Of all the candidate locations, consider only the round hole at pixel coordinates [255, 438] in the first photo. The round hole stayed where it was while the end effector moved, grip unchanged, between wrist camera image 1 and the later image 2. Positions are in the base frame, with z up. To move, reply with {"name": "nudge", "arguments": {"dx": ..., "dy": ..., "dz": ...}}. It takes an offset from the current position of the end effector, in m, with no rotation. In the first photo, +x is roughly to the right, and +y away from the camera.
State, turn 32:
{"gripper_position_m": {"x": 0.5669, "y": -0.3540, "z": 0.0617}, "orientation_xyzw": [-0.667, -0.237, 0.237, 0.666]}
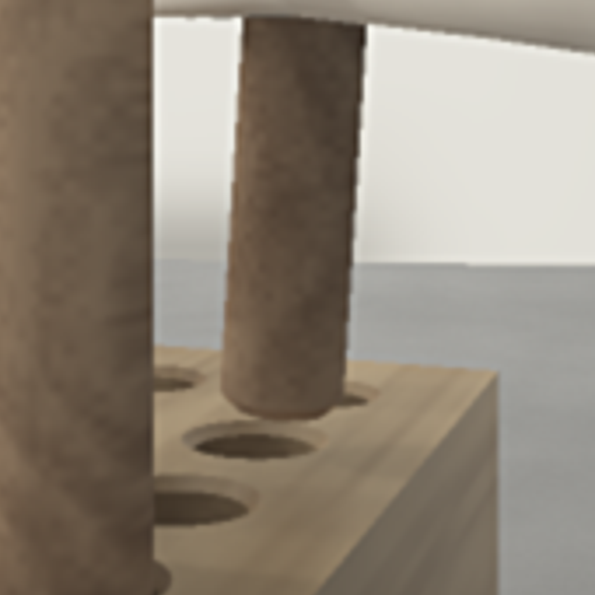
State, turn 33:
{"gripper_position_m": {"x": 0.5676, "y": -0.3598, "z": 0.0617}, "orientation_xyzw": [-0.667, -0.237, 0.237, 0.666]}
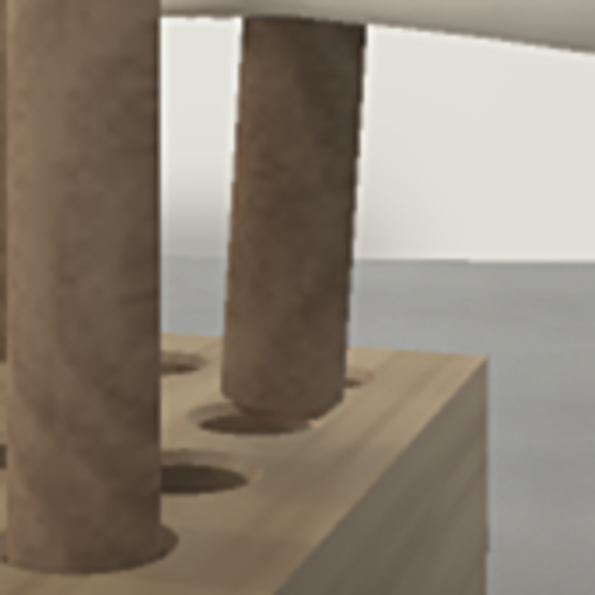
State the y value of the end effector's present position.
-0.3598
